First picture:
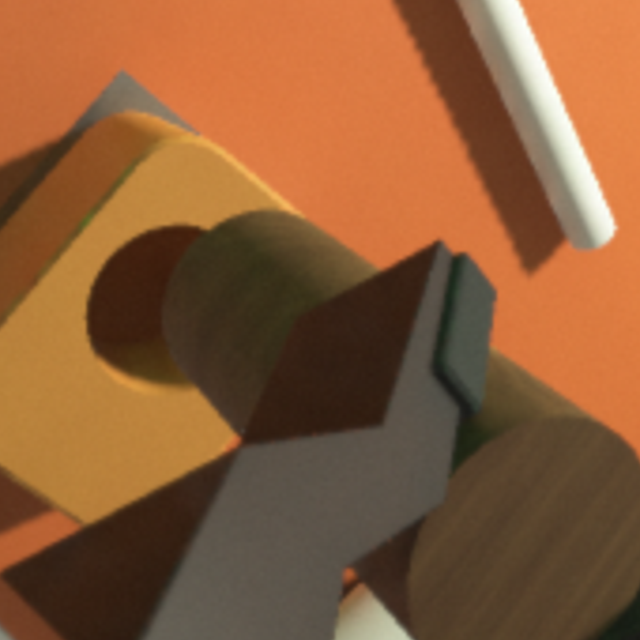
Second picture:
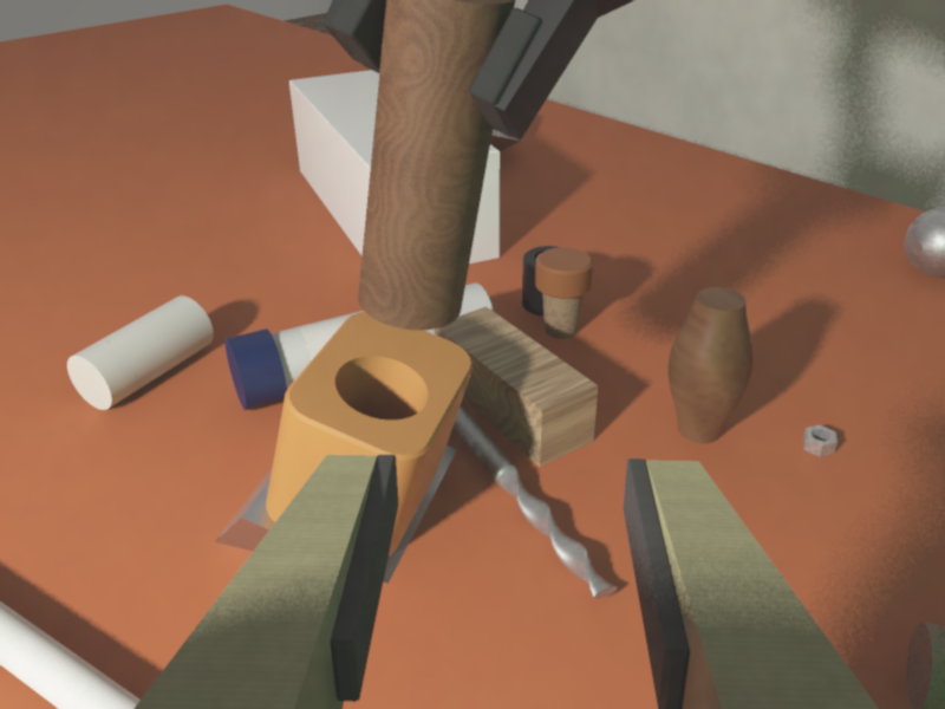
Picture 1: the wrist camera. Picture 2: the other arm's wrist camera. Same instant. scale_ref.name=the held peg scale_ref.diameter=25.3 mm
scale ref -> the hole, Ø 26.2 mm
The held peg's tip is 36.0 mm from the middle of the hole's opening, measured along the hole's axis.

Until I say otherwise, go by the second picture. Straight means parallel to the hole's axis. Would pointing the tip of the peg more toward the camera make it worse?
Yes
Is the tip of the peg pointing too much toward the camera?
Yes
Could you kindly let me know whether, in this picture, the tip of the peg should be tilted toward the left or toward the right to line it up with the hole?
The tip should be tilted toward the left.
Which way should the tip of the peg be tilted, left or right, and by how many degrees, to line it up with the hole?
Left, 6 degrees
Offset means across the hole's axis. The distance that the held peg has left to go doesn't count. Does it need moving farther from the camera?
Yes.
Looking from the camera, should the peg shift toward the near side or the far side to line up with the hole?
Far side
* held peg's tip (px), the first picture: (257, 303)
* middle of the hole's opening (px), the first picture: (173, 309)
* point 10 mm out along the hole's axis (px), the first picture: (188, 323)
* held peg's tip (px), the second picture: (410, 301)
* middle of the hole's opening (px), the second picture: (382, 386)
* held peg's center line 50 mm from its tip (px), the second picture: (437, 101)
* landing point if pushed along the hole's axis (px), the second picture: (381, 408)
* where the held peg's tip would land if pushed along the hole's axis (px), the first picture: (193, 254)
